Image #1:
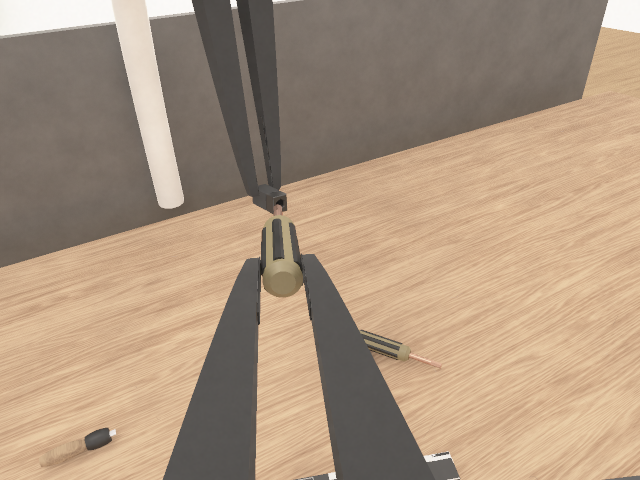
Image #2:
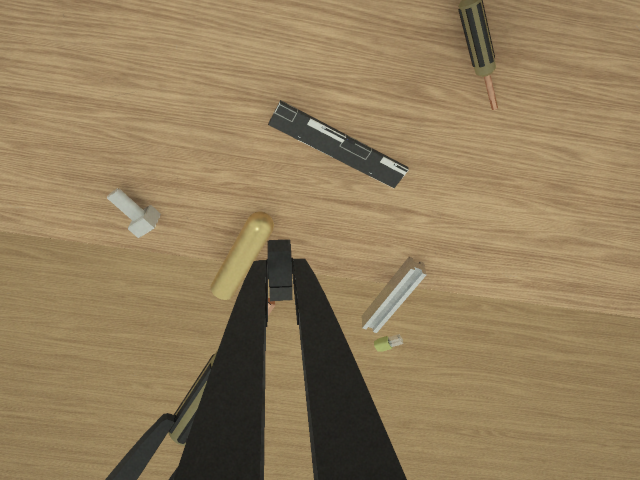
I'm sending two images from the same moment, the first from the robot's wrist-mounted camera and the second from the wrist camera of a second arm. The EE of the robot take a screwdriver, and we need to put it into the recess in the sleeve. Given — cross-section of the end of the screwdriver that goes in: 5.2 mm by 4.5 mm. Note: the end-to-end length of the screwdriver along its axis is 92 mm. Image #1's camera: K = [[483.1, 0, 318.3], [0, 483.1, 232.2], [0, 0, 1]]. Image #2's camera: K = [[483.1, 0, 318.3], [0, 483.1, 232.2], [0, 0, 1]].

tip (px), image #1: x=277, y=208
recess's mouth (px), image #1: x=280, y=204
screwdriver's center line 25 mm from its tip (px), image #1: x=278, y=223
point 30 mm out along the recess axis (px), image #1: x=312, y=220
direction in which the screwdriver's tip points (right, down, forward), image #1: [-0.10, -0.35, 0.93]
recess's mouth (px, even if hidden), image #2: x=281, y=293
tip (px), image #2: x=271, y=301
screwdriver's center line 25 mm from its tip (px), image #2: x=243, y=341
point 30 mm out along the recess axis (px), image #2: x=283, y=345
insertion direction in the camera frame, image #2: [0.01, -0.85, -0.52]
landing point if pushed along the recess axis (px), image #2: x=270, y=293
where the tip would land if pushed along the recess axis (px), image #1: x=273, y=206
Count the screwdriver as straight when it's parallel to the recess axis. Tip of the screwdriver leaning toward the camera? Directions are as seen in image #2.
No
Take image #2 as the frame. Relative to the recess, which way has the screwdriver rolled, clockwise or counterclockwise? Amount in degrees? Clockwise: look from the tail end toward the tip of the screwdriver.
Can't tell exactly from this view: somewhere between 14° clockwise and 14° counterclockwise. A closer look or another angle would help.
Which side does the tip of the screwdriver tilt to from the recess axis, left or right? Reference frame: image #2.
right
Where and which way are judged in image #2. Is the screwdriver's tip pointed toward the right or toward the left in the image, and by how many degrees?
Toward the right, 32°
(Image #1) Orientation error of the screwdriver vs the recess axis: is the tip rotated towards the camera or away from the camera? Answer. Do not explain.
away
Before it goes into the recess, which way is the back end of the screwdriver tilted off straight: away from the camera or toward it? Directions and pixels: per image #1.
The back end is tilted 28° toward the camera.
